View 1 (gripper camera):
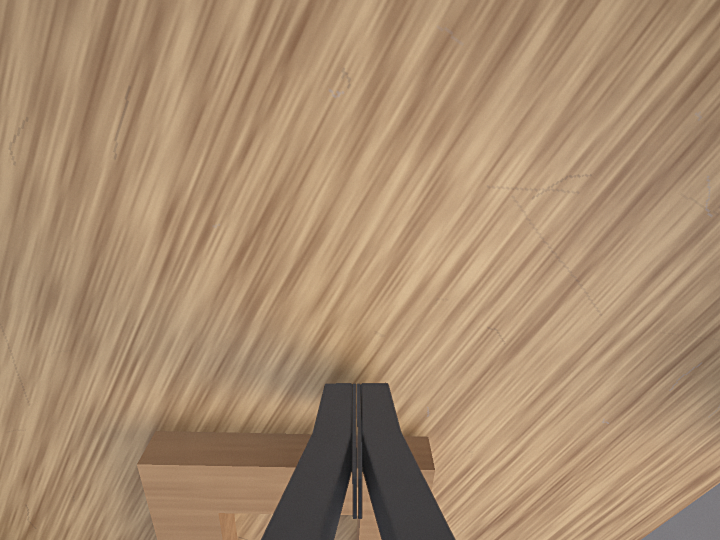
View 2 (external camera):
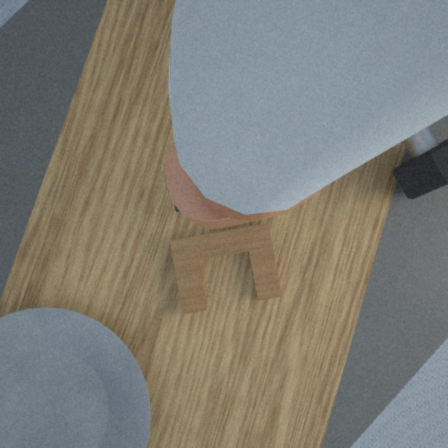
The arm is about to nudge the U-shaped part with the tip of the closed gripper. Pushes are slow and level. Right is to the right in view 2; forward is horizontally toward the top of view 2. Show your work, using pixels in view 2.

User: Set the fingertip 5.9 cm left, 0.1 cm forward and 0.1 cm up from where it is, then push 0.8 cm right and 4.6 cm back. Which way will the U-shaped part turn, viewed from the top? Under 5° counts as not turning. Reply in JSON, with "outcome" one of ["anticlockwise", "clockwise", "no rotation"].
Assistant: Center of mass: (224, 261)
Path: (175, 206) to (183, 253)
Looking along the push, its line passes 3.8 cm right of the center of mass.
Pushing on the right turns it counterclockwise.
Answer: {"outcome": "anticlockwise"}
